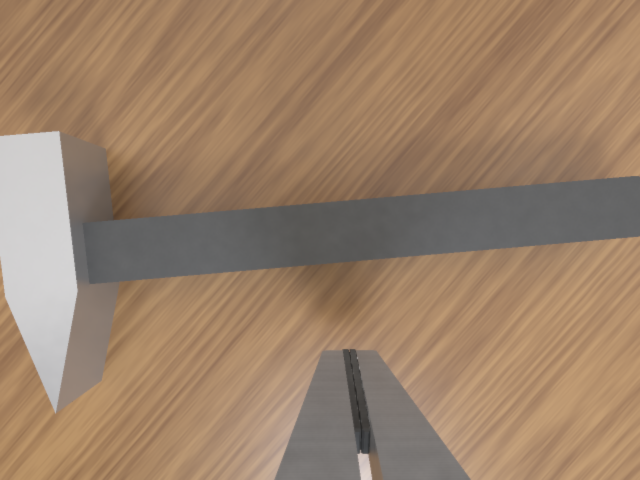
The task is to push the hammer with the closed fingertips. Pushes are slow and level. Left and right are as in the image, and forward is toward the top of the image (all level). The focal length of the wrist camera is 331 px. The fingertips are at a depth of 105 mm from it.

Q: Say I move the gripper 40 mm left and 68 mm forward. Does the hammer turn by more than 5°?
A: Yes

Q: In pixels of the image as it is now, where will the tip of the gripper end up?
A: (218, 139)

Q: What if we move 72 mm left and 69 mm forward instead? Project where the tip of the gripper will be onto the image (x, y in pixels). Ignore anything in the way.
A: (114, 138)

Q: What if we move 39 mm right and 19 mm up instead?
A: (505, 386)

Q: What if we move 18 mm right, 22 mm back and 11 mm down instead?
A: (397, 406)

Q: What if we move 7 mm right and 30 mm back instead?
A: (371, 451)

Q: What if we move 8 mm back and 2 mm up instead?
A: (349, 386)
